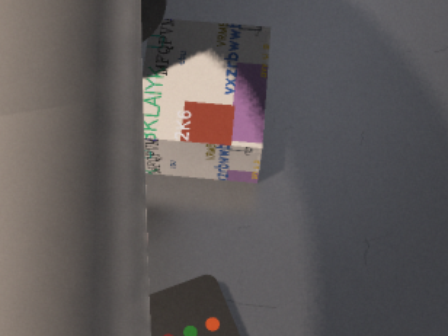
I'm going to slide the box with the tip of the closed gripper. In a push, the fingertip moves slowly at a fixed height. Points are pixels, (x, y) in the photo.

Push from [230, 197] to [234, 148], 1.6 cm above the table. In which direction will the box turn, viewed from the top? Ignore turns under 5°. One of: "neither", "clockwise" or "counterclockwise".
counterclockwise
